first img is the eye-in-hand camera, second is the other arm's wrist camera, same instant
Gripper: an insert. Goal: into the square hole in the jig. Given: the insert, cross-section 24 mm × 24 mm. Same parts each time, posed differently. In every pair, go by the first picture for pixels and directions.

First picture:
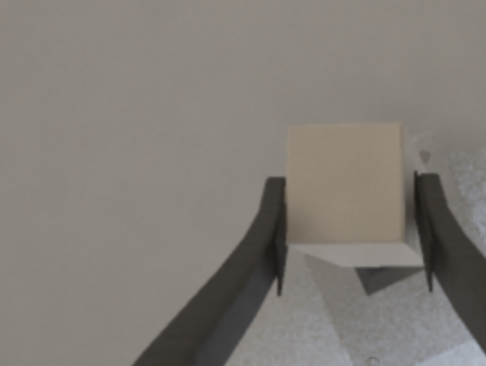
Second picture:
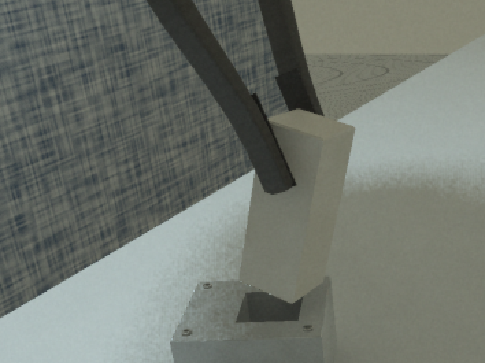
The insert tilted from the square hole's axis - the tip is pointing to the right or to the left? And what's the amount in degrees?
7 degrees right
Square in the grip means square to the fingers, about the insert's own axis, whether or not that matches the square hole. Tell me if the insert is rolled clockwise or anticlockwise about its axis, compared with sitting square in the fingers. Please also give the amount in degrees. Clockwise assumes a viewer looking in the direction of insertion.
2 degrees clockwise
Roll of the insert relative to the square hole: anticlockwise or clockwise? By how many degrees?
24 degrees clockwise
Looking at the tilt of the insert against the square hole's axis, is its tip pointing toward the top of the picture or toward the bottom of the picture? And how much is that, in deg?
14 degrees down
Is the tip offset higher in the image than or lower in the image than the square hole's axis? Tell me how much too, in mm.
6.4 mm higher

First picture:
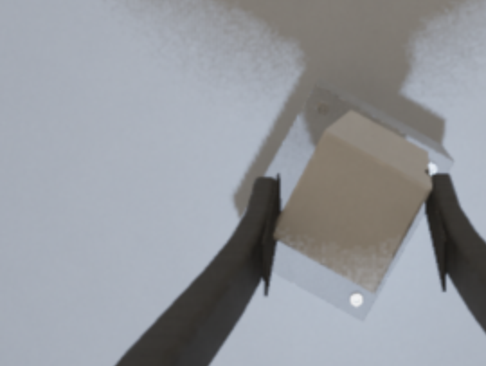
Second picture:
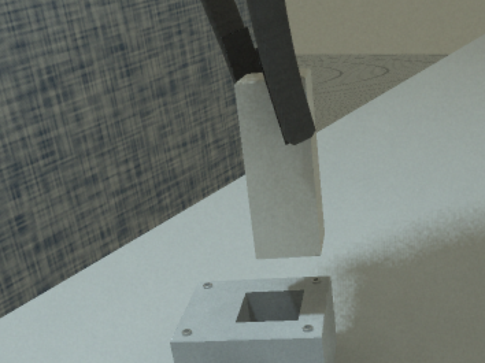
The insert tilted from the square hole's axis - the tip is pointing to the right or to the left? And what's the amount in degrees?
5 degrees right
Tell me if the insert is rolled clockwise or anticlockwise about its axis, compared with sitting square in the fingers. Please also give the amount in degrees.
29 degrees clockwise
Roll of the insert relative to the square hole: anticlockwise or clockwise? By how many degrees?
1 degree anticlockwise
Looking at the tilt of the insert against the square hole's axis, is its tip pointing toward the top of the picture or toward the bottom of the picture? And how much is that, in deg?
3 degrees down
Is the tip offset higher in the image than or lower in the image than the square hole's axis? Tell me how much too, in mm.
9.6 mm higher

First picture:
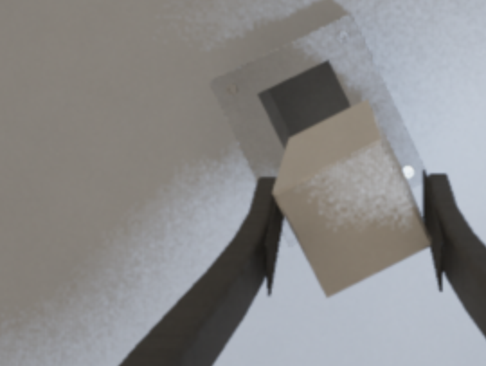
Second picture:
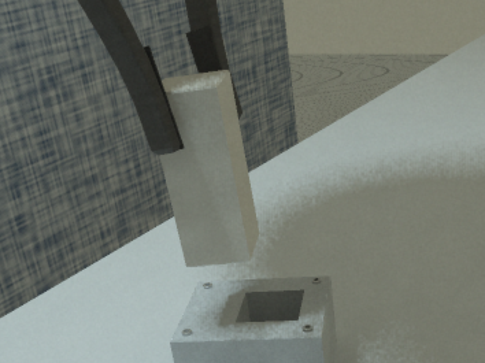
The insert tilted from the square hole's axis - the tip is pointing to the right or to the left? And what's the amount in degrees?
1 degree left
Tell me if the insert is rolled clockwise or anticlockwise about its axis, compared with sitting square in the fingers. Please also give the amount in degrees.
25 degrees anticlockwise
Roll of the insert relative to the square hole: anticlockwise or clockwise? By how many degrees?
1 degree anticlockwise
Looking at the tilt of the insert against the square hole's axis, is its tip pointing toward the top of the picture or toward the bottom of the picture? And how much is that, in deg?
2 degrees up
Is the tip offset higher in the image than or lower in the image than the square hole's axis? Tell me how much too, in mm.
9.3 mm lower

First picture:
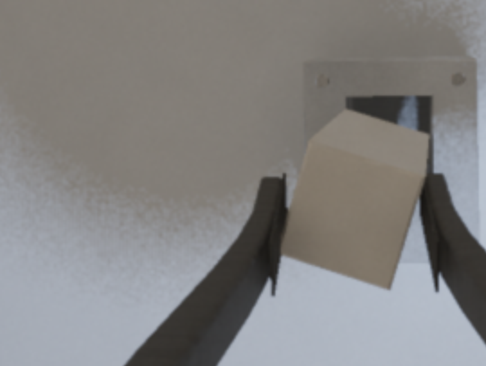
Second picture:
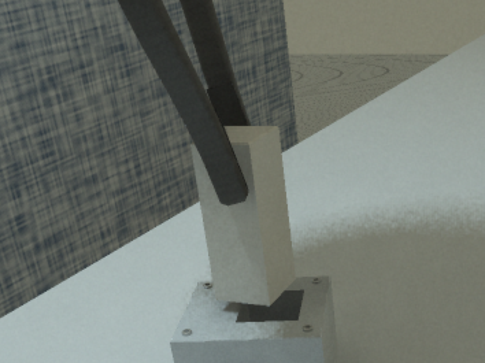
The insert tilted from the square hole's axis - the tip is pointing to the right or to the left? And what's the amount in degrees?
2 degrees right
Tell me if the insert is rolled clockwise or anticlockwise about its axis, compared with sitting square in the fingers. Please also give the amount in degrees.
18 degrees clockwise
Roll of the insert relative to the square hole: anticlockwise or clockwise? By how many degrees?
18 degrees clockwise
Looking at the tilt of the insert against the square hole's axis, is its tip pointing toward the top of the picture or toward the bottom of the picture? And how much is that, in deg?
0 degrees
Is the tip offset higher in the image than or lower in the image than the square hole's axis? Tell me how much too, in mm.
5.9 mm lower

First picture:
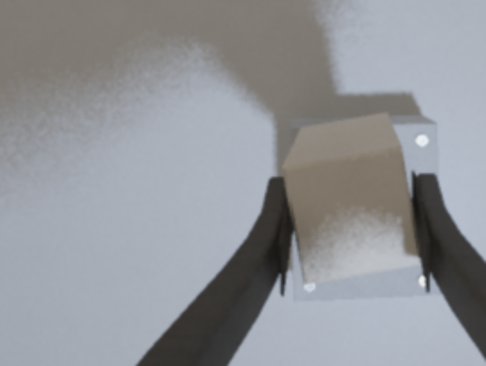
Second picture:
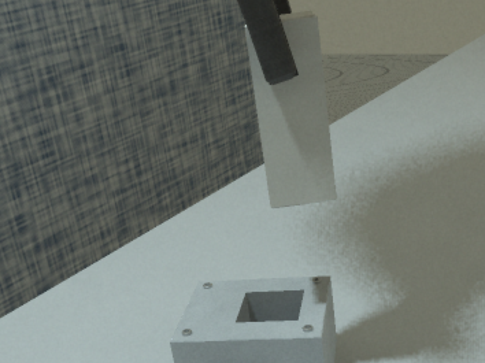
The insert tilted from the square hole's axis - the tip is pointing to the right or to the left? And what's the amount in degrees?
4 degrees right
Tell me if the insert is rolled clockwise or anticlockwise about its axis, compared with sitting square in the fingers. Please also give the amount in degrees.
9 degrees anticlockwise
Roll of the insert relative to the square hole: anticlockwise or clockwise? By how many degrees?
9 degrees anticlockwise
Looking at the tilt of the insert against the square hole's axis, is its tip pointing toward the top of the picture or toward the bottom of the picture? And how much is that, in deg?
1 degree up
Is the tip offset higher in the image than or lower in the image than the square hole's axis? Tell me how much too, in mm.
16.2 mm higher
